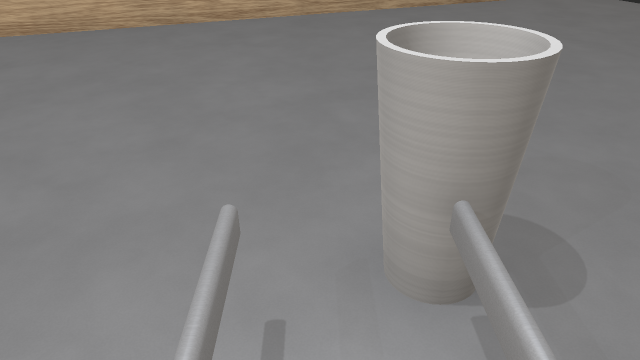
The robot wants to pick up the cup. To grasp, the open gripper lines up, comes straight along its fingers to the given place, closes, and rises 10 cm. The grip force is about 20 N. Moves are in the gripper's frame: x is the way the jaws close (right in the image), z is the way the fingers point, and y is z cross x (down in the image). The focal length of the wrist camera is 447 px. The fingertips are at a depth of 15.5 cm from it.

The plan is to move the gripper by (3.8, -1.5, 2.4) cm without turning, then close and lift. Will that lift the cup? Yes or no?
Yes

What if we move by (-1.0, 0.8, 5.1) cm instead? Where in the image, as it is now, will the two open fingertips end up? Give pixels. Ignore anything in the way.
(234, 169) and (395, 166)

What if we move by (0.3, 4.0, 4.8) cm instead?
(268, 230) and (418, 228)
